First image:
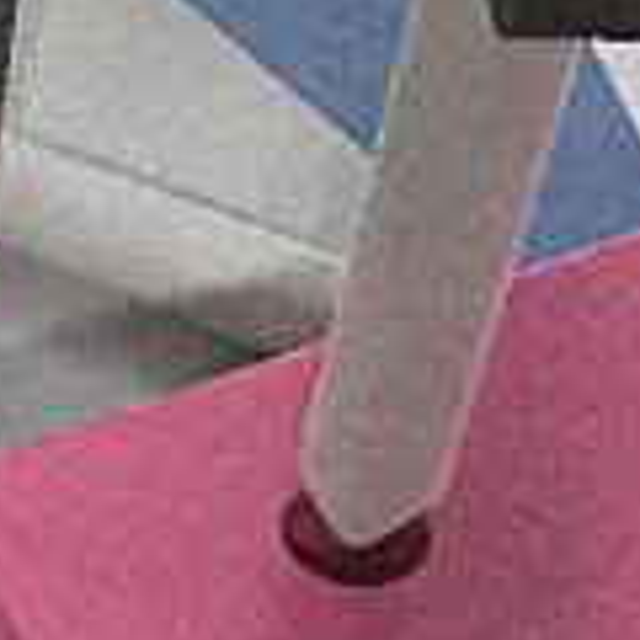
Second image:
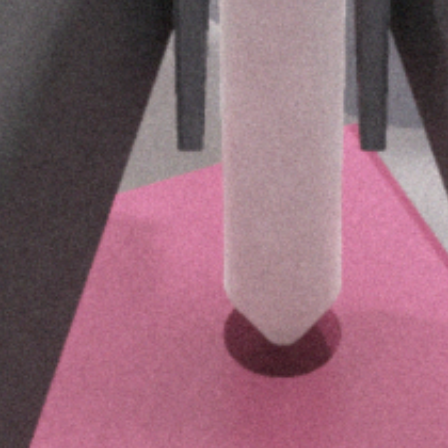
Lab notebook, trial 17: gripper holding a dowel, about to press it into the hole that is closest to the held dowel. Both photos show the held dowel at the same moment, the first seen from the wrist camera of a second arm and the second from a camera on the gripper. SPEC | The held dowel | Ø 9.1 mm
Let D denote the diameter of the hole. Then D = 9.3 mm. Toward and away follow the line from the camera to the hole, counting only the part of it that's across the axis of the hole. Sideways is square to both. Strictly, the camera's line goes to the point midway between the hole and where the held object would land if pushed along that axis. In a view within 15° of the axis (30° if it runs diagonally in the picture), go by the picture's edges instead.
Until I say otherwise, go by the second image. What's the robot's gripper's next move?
It's lined up and straight, so push it straight in.
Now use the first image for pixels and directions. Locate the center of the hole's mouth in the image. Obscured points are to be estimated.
[355, 532]
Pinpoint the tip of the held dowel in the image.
[355, 529]
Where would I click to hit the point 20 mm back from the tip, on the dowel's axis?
[423, 287]
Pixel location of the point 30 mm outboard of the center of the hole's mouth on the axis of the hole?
[459, 152]
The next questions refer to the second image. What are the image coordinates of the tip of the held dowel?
[282, 331]
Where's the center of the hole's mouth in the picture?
[282, 333]
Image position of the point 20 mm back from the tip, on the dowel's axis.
[282, 138]
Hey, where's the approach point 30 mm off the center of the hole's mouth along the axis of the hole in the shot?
[281, 33]
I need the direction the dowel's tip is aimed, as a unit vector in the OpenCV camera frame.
[0.00, 0.86, 0.52]
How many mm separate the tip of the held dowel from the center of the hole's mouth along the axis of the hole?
0.2 mm
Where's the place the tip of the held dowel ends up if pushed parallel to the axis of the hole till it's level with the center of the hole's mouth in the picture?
[282, 333]
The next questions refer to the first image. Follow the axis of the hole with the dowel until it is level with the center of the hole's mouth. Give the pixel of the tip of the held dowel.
[355, 531]
